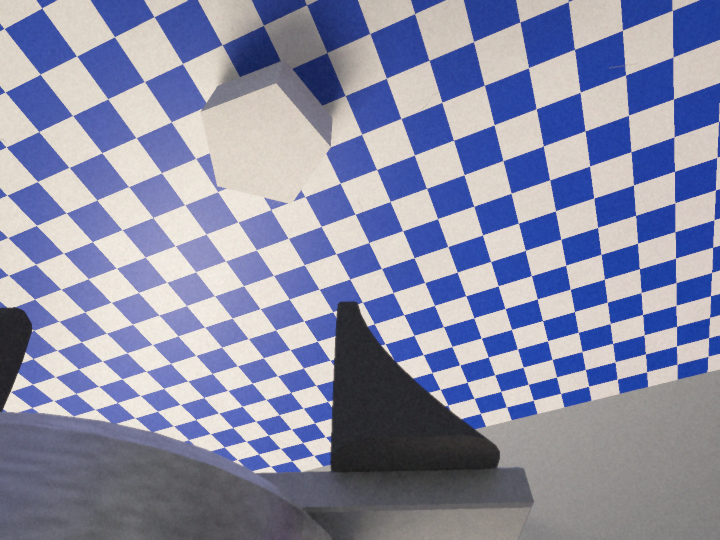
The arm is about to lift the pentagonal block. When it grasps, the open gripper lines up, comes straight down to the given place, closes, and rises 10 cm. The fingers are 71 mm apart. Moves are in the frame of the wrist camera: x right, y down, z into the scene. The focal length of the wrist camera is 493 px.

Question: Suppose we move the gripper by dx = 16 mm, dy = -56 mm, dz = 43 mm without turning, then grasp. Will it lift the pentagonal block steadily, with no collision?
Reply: Yes.

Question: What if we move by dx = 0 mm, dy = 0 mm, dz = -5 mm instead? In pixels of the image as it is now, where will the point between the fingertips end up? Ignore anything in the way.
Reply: [177, 315]

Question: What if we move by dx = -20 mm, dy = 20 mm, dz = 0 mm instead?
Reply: [95, 402]

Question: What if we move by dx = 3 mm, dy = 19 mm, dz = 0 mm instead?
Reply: [195, 398]

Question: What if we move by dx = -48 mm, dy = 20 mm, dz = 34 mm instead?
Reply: [62, 370]

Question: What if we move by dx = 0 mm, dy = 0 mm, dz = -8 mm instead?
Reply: [171, 318]

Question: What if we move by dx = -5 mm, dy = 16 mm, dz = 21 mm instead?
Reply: [190, 368]

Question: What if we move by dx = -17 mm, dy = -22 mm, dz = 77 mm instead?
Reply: [211, 239]
